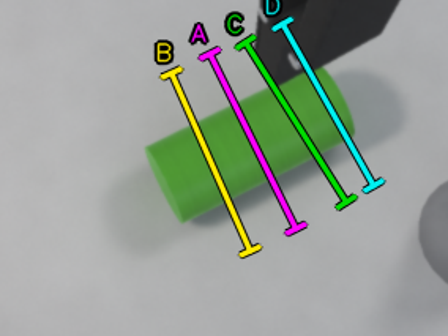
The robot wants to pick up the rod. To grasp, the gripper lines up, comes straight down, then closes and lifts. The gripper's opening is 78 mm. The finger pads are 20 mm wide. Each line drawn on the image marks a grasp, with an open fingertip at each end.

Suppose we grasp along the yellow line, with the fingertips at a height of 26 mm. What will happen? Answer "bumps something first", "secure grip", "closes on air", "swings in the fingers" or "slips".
slips
